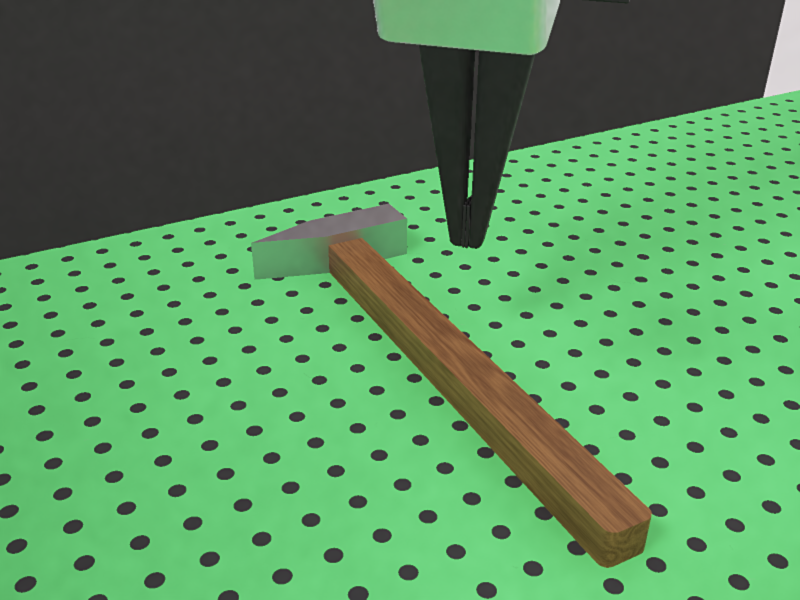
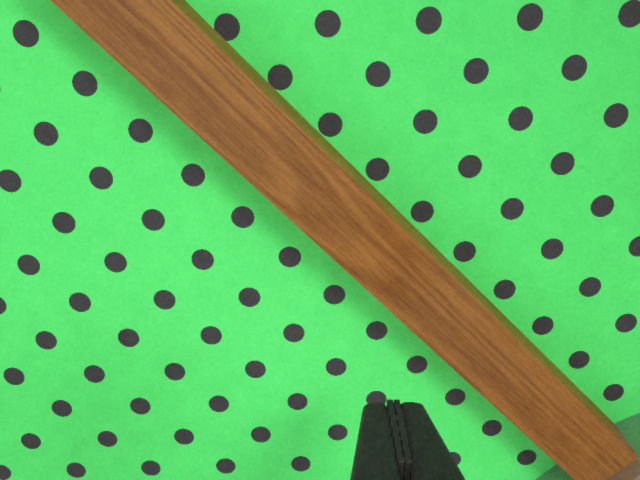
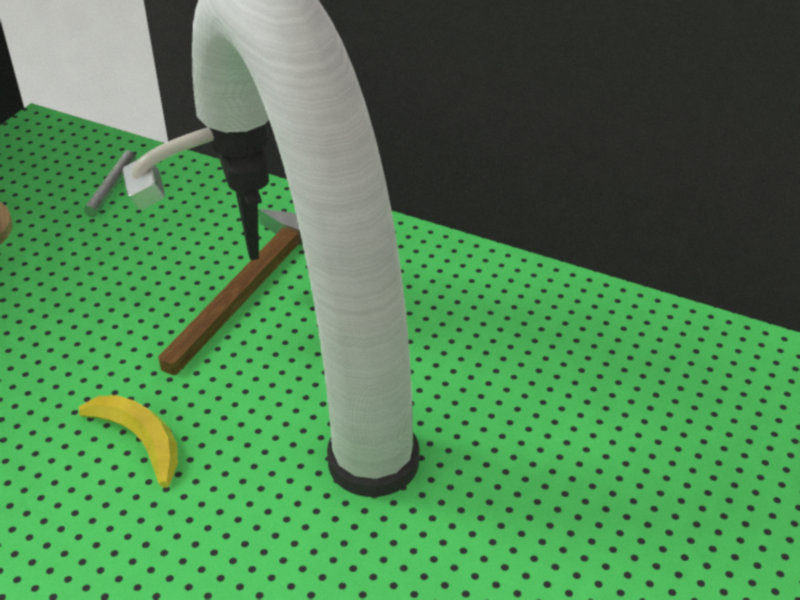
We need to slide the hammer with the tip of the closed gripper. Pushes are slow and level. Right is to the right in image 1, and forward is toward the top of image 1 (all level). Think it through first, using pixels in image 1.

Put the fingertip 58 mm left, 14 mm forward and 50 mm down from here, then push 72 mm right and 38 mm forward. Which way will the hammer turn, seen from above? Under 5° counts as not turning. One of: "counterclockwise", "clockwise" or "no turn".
Center of mass: (356, 256)
Path: (348, 317) to (481, 281)
Looking along the push, its line passes 53 mm right of the center of mass.
Pushing on the right turns it counterclockwise.
Answer: counterclockwise
